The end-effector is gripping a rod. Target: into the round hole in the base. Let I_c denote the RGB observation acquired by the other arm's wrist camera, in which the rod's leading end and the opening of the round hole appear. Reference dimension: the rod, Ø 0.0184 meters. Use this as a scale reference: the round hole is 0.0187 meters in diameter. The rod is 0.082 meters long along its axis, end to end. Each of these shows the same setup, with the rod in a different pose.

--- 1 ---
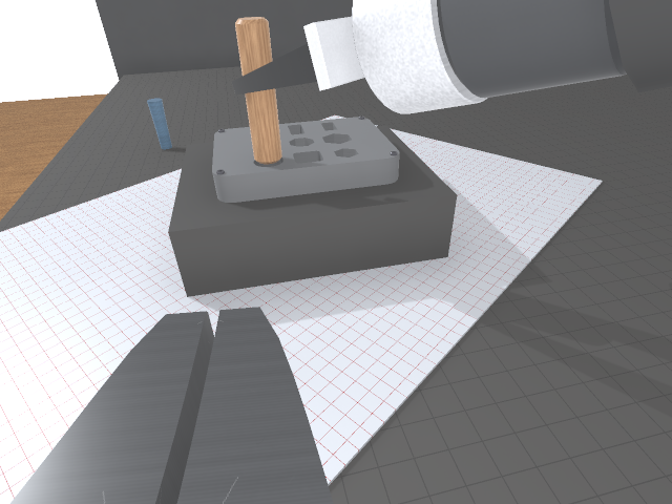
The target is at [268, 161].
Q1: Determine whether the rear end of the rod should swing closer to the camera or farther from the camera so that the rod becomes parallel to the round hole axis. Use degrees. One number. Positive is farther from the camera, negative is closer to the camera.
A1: 0
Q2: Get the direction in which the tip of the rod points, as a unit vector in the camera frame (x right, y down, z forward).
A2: [0.03, 0.83, 0.56]

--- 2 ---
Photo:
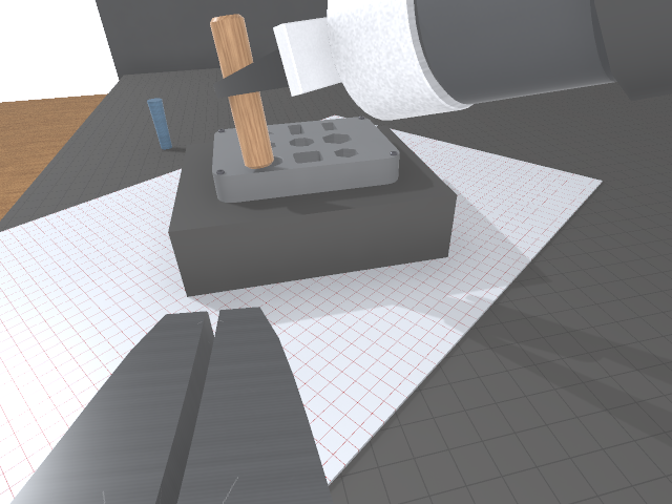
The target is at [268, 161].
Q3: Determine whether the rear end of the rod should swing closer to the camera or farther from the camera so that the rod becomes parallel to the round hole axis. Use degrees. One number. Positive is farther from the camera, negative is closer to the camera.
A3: -7
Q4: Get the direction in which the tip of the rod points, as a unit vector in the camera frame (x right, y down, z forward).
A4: [0.14, 0.87, 0.46]
